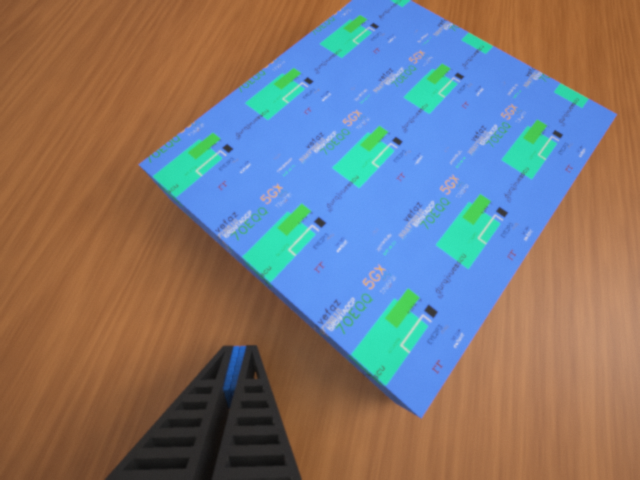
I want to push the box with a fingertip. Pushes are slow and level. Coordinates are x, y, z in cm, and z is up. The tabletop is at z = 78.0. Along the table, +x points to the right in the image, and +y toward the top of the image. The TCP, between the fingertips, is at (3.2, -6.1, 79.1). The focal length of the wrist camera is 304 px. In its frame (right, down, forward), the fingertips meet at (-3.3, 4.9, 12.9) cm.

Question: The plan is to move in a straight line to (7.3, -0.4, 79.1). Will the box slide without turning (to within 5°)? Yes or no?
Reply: Yes
